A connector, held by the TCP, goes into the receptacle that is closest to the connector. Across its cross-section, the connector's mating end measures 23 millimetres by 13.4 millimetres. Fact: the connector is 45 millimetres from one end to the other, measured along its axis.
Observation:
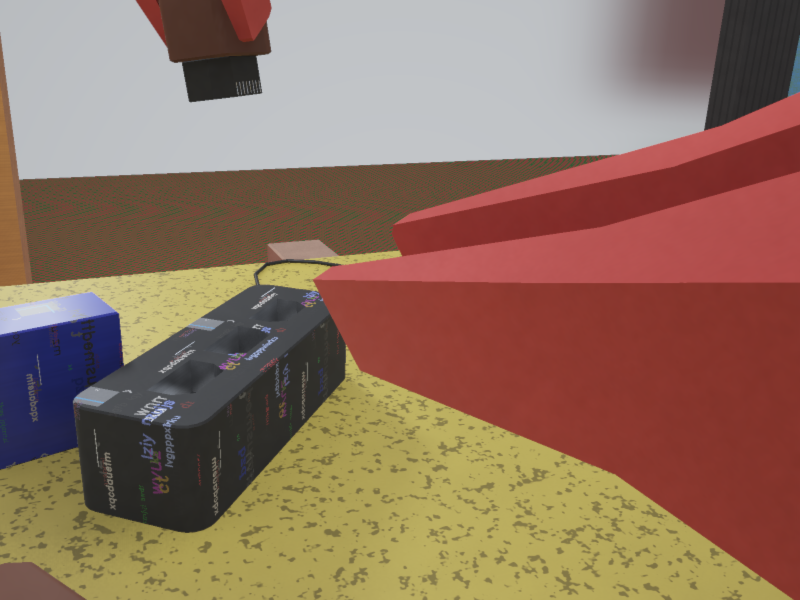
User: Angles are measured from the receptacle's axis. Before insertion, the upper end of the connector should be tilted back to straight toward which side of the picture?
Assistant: Right
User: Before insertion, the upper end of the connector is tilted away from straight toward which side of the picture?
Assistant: Left
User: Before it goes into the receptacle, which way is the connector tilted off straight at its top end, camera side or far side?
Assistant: Far side
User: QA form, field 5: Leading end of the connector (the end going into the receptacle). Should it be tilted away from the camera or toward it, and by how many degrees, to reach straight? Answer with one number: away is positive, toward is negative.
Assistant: 5°
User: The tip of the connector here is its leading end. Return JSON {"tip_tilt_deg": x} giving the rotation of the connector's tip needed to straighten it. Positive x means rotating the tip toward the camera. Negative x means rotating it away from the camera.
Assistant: {"tip_tilt_deg": -5}
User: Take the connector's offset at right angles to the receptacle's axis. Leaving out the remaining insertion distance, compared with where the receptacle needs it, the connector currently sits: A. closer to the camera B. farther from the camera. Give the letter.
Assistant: A
